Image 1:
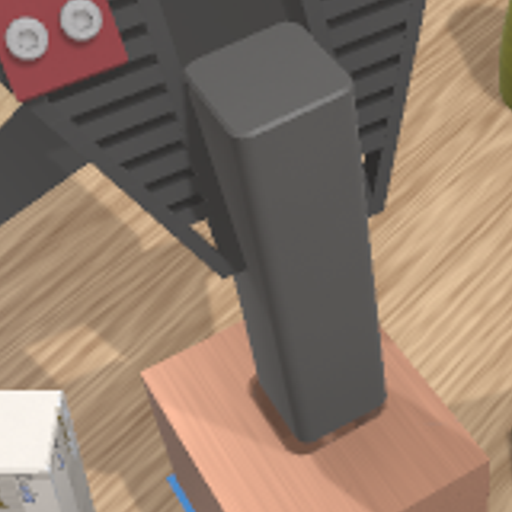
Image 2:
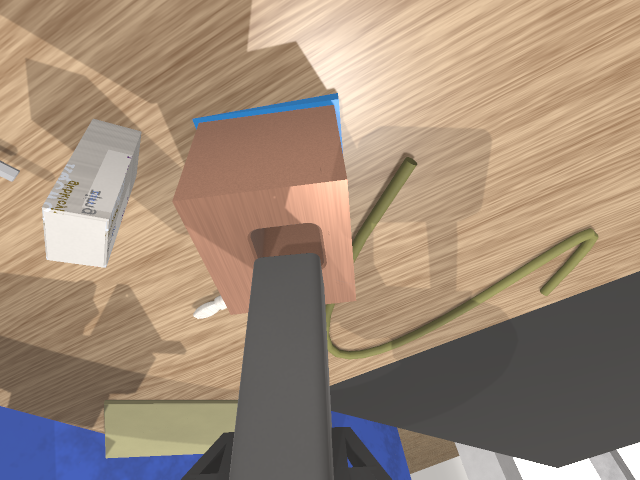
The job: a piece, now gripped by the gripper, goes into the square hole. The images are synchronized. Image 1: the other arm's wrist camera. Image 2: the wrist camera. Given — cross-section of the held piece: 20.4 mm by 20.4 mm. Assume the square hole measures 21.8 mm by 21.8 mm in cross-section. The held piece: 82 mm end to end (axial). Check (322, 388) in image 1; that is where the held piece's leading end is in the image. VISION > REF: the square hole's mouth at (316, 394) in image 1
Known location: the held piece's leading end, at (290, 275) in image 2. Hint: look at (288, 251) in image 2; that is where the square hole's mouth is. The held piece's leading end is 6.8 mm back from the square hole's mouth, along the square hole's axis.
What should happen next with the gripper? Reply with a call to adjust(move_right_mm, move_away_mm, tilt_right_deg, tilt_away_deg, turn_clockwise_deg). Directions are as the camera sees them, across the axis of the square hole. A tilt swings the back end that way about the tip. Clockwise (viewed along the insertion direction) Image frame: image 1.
adjust(-1.5, 3.6, 1, 0, -1)
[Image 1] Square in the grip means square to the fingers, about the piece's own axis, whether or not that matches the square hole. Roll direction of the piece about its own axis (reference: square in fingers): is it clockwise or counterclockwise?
counterclockwise
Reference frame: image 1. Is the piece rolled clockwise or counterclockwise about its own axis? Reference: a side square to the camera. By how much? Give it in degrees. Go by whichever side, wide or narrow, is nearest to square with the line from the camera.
counterclockwise, 21°
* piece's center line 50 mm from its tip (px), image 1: (292, 220)
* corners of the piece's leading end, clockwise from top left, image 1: (258, 378), (339, 335), (388, 400), (304, 446)
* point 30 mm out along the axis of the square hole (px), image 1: (302, 303)
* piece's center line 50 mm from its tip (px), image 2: (286, 445)
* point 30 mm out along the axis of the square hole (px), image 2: (288, 332)
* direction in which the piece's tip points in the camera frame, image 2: [-0.04, -0.72, 0.70]
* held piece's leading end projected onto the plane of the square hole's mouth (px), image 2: (290, 259)
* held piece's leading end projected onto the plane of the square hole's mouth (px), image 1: (325, 407)
